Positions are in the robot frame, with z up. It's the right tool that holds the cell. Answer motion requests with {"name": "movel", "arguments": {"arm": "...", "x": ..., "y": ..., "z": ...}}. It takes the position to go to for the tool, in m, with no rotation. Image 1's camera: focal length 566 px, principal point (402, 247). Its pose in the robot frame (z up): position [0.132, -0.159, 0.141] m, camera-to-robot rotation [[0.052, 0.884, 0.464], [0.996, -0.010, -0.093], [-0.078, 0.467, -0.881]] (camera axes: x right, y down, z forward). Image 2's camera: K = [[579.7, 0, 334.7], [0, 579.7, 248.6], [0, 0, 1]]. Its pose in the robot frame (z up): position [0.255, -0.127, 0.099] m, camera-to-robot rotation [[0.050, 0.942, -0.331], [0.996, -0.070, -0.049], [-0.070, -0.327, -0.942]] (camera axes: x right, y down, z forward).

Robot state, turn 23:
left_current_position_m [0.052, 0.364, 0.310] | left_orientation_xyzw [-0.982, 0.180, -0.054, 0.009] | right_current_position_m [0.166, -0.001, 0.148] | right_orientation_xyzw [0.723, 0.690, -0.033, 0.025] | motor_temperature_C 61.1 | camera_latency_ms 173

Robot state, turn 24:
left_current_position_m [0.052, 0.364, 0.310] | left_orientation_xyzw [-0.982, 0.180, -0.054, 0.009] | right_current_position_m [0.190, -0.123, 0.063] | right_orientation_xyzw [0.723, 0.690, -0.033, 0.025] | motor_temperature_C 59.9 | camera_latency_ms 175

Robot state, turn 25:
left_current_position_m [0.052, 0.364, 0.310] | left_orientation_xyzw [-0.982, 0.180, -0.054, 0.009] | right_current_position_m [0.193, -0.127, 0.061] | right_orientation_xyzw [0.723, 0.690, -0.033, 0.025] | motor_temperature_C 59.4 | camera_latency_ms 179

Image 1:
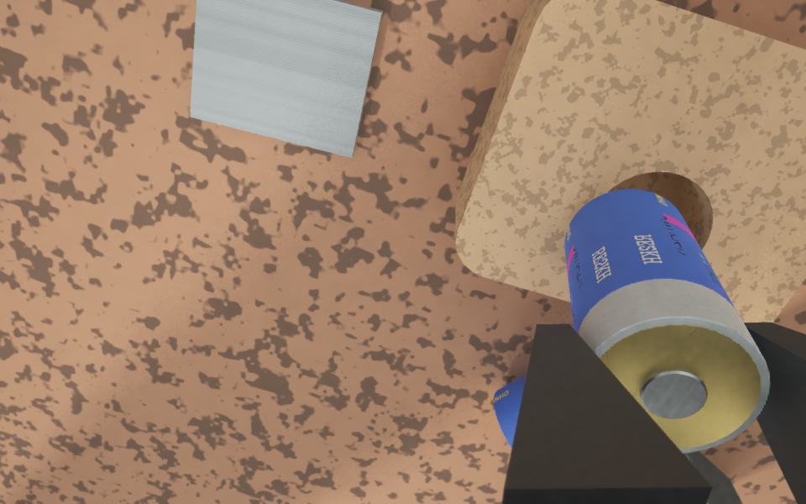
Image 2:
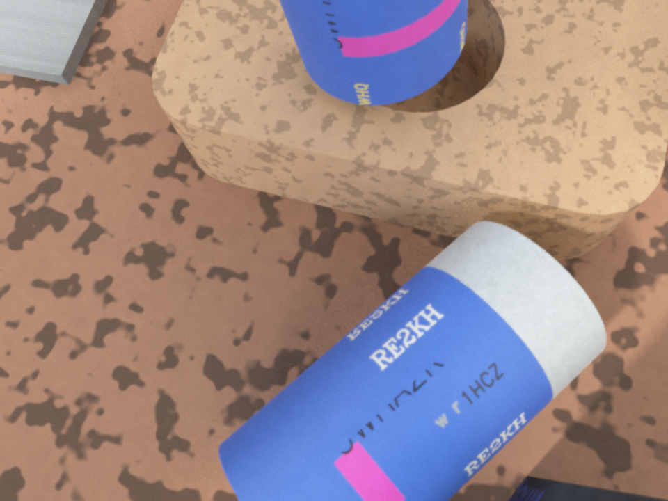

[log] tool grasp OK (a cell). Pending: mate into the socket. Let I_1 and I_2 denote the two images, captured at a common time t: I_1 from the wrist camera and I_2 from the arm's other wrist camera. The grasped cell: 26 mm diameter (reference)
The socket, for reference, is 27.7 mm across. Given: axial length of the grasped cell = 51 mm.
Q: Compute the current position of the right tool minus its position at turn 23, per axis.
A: [0.027, -0.126, -0.087]

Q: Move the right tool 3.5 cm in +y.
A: {"name": "movel", "arguments": {"arm": "right", "x": 0.193, "y": -0.092, "z": 0.061}}

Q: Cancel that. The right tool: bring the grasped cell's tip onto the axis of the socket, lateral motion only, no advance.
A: {"name": "movel", "arguments": {"arm": "right", "x": 0.191, "y": -0.121, "z": 0.061}}
